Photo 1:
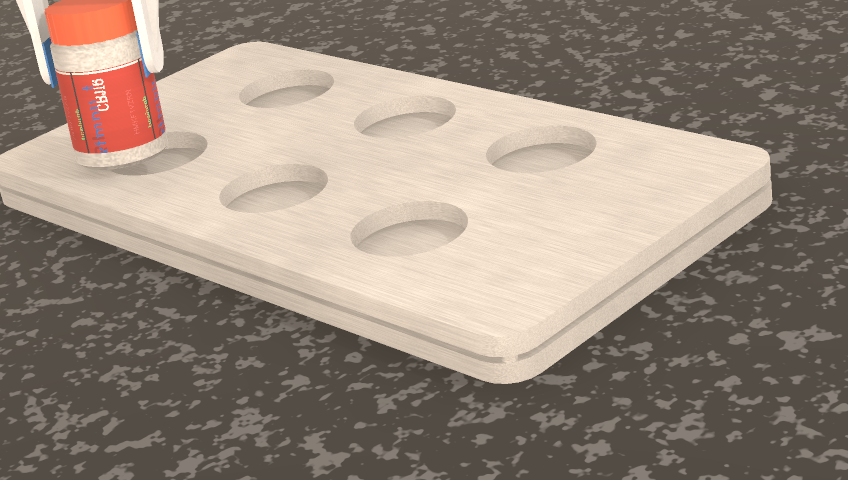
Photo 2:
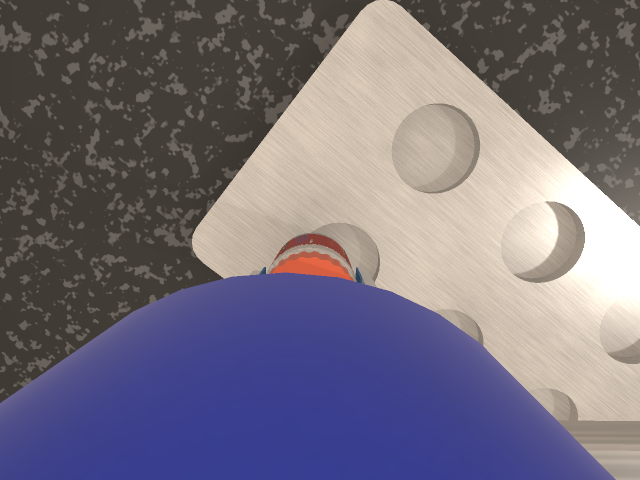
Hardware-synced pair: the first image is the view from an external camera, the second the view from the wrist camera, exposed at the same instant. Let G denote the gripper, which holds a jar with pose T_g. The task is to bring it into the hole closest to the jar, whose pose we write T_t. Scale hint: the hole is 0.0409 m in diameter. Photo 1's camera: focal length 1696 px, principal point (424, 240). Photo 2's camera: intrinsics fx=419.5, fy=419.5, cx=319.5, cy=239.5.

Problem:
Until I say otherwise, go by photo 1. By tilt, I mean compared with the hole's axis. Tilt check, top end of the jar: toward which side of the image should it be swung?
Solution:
Left
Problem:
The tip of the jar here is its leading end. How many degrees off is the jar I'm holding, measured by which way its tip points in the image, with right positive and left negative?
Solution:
-2°
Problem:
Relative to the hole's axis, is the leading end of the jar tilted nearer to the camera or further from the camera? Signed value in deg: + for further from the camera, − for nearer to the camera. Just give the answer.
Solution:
-5
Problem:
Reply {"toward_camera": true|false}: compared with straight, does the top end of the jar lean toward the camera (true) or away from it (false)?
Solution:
{"toward_camera": false}
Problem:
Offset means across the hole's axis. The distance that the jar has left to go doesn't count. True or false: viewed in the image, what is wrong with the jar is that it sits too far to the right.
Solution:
False
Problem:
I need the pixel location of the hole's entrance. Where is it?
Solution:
(156, 153)
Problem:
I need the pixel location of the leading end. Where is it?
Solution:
(123, 155)
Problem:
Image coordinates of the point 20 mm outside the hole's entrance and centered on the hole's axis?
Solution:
(145, 106)
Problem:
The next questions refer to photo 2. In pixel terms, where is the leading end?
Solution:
(312, 269)
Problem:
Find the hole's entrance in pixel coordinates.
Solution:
(338, 263)
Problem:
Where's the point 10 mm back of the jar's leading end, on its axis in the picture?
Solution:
(311, 273)
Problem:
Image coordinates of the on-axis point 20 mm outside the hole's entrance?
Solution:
(340, 276)
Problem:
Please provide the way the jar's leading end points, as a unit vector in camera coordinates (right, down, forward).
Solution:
[0.00, -0.14, 0.99]
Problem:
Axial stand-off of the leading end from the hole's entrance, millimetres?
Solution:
1.6 mm
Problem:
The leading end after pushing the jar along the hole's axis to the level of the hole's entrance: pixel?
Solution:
(312, 268)
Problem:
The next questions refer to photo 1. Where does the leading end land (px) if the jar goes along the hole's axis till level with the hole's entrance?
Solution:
(124, 159)
